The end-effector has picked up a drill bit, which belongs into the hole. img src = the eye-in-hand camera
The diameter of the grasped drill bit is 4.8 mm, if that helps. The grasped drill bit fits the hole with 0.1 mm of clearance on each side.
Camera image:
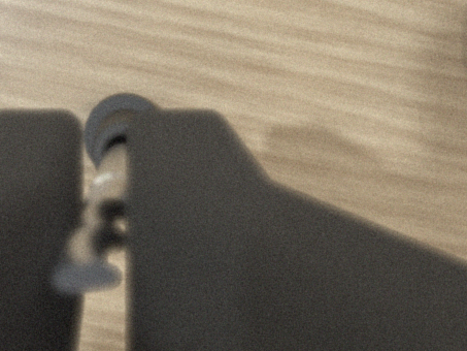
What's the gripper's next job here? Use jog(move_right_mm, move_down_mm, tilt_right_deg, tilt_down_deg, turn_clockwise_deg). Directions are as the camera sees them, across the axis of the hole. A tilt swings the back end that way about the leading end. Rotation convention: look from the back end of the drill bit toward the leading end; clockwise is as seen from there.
jog(0.0, 0.0, 1, 2, 0)
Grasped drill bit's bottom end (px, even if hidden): (122, 162)
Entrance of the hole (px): (123, 153)
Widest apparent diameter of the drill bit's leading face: 29 px
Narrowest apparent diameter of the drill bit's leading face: 29 px
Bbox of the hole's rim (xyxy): [105, 135, 141, 171]
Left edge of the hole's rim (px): (104, 153)
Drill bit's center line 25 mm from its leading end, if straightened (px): (117, 202)
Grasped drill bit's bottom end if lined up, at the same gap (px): (122, 162)
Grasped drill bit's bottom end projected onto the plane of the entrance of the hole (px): (123, 153)
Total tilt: 2.2°
